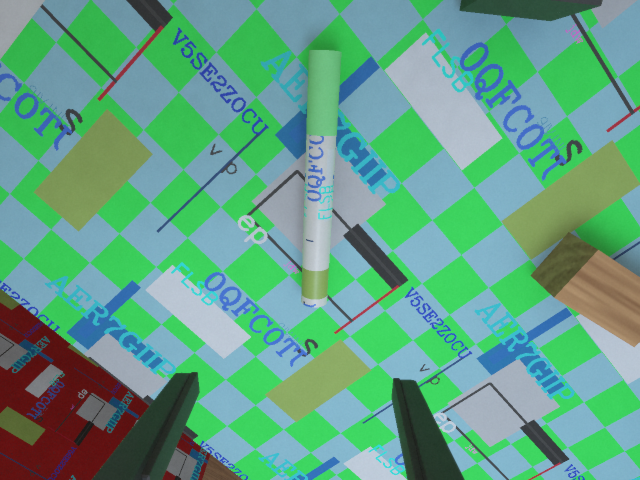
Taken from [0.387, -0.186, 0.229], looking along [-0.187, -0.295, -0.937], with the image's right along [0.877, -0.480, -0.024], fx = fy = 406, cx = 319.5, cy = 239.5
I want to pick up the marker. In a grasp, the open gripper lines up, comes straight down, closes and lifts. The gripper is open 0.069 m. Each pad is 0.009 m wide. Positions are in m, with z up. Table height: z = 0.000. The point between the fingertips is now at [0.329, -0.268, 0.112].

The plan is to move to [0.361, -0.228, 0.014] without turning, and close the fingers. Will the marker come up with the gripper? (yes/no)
no

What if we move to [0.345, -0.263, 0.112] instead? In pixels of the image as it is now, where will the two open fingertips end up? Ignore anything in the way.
[227, 354] and [427, 360]

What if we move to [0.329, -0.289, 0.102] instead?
[237, 404] and [411, 409]
